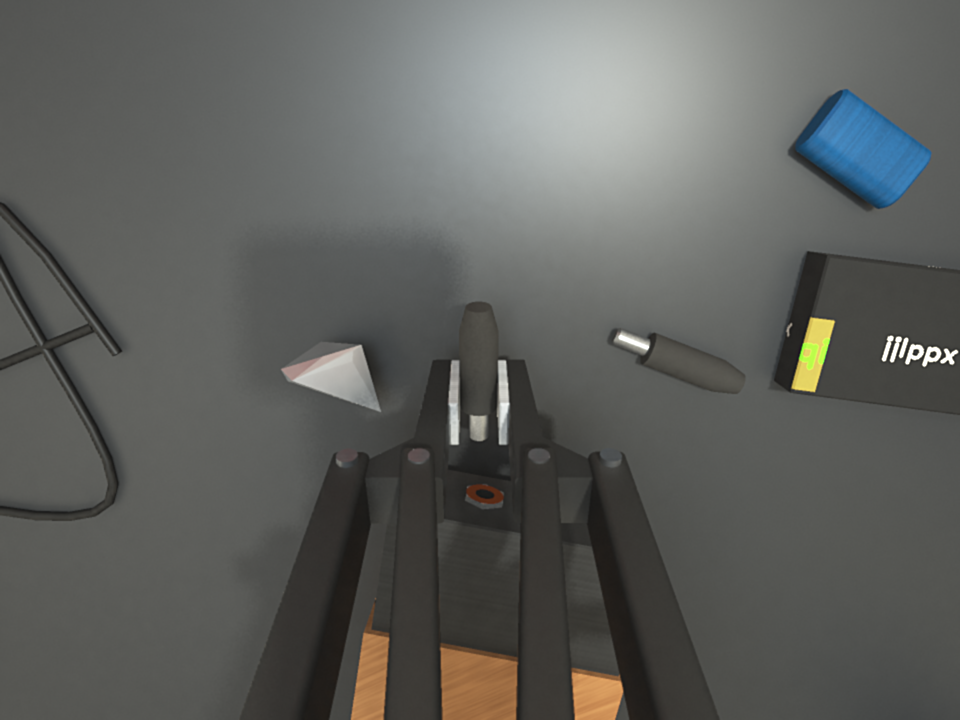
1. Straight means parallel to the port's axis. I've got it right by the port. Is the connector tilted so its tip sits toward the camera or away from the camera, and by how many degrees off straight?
Tip away from the camera, 14.7°
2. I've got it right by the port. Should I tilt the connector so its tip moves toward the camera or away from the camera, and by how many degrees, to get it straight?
Tip toward the camera, 14.7°
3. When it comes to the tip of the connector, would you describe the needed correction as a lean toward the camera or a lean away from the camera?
Toward
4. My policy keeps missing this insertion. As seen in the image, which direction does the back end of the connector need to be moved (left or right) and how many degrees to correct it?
Right, 8.4 degrees
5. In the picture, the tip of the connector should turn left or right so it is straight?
left
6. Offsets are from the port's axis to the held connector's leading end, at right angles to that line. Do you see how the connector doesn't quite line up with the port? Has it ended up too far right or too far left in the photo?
It's ended up too far left.
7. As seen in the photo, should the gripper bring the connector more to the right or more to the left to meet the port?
It should bring it more to the right.
